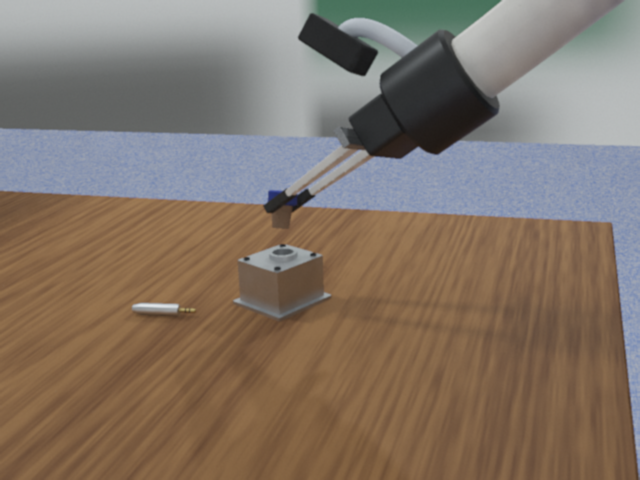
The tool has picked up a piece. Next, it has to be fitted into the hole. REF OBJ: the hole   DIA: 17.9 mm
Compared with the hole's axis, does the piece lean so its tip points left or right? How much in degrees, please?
Left, 7°
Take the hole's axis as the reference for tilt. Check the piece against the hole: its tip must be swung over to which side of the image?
Right
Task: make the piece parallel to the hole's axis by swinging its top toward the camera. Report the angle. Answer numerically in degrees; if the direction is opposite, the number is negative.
13
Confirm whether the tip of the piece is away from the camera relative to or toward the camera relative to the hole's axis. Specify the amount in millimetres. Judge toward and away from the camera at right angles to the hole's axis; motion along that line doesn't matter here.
Can't tell exactly from this view: probably between 5.0 mm toward and 5.0 mm away. A closer look or another angle would help.
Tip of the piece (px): (280, 227)
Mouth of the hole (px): (283, 251)
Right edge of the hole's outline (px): (293, 251)
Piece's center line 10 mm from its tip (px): (281, 215)
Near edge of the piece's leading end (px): (280, 228)
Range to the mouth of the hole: 68.6 cm
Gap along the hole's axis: 20.8 mm
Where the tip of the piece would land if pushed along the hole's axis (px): (281, 251)
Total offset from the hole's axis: 0.9 mm
